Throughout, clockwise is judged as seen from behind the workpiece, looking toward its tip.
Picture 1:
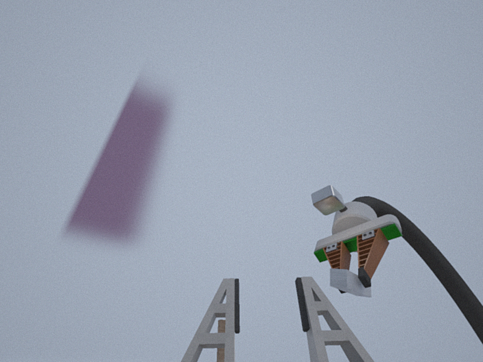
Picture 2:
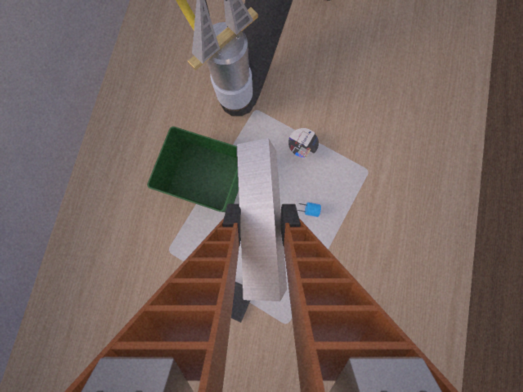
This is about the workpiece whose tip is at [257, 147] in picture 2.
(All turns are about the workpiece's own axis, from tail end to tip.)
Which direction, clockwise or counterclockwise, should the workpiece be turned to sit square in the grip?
Clockwise
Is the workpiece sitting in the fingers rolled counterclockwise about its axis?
Yes
